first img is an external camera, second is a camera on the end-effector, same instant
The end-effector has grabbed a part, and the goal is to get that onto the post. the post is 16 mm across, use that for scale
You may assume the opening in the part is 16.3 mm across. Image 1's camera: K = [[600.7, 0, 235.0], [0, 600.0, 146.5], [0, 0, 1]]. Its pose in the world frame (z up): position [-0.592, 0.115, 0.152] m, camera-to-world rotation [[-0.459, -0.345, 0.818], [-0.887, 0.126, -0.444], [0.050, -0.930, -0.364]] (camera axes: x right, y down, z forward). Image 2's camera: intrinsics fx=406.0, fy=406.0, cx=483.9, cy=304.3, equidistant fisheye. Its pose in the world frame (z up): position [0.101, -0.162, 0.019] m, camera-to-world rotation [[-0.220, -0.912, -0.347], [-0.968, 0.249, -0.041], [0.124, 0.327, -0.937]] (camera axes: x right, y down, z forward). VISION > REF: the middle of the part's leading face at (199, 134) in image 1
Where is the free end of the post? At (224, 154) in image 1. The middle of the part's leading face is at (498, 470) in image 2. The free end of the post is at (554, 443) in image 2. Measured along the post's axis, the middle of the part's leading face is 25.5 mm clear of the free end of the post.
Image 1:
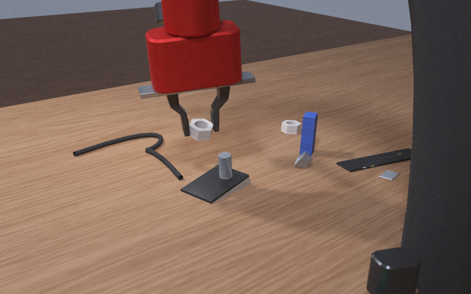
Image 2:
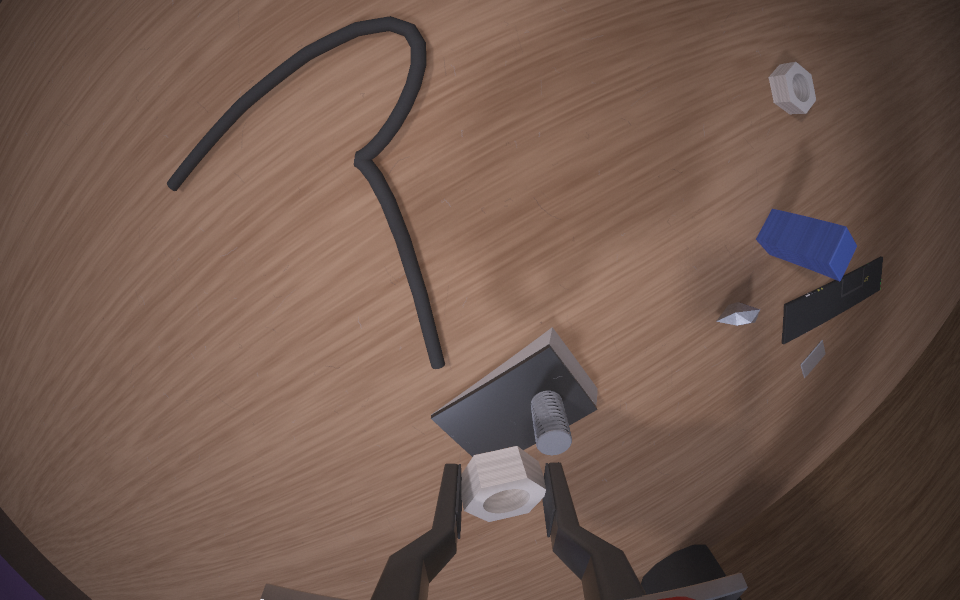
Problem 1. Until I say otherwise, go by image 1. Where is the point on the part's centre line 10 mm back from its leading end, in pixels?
(201, 127)
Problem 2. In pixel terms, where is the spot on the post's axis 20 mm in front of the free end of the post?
(223, 139)
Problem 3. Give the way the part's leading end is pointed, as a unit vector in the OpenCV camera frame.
[-0.17, 0.82, 0.54]
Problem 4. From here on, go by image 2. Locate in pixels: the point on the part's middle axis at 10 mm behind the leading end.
(504, 493)
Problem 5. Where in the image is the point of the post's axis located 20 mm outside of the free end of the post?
(561, 478)
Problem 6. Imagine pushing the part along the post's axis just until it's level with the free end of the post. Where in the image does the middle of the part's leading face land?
(496, 424)
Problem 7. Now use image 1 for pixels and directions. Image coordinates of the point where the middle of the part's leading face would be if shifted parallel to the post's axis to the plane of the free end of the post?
(201, 153)
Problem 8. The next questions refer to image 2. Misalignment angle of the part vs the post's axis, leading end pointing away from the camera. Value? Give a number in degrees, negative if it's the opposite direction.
-10
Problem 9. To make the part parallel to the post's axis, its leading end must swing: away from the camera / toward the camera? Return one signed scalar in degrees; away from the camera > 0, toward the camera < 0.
10
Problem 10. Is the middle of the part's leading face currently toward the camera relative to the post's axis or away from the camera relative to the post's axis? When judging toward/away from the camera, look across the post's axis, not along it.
toward
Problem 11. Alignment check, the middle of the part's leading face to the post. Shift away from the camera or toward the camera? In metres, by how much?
away, 0.0155 m
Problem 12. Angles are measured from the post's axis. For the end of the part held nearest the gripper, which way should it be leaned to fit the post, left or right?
left
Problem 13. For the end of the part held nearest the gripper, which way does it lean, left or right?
right
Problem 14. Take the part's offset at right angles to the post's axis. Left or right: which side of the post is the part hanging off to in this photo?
left
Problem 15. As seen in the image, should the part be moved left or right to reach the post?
Right
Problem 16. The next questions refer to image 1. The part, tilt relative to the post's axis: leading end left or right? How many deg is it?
left, 12 degrees
